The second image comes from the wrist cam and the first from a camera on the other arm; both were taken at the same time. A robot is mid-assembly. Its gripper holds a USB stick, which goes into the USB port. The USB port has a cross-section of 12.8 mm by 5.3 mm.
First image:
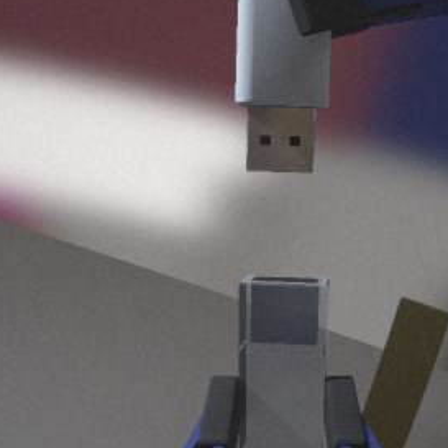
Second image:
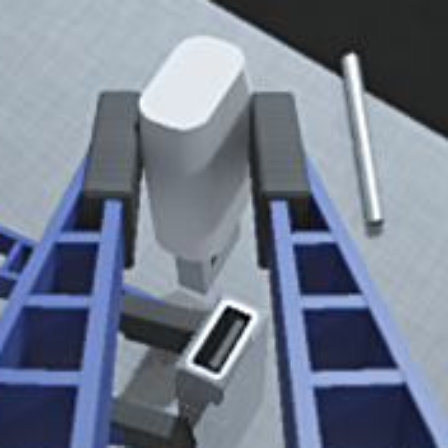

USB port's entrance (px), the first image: x=285, y=279
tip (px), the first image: x=280, y=171
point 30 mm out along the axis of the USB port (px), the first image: x=288, y=121
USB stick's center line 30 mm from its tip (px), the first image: x=285, y=11
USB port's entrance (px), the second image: x=222, y=339
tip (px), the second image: x=210, y=260
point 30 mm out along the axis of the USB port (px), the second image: x=222, y=236
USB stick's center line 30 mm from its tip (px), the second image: x=197, y=128
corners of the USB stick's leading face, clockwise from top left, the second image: x=215, y=225, x=241, y=235, x=205, y=297, x=178, y=286
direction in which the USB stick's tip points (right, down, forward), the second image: [0.06, 0.71, 0.70]
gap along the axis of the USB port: 20.5 mm
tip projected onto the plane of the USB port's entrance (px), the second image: x=212, y=327
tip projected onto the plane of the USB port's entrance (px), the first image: x=278, y=281
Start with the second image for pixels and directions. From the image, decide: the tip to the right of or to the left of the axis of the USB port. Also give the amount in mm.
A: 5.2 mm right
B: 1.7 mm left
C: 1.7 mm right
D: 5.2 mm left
B
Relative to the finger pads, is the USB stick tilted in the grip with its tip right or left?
right
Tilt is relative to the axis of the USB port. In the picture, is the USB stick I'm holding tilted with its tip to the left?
No
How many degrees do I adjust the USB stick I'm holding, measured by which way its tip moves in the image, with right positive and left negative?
-2°
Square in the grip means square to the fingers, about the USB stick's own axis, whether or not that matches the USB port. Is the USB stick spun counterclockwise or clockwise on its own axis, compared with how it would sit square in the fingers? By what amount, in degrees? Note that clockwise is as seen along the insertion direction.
clockwise, 27°
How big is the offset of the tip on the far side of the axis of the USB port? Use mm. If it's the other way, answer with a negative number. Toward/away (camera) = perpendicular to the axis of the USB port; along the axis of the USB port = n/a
2.2
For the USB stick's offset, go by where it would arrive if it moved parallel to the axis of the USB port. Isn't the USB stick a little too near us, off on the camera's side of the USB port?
No
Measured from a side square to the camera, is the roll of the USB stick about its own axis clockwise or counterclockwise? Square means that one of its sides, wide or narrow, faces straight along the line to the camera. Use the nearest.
clockwise
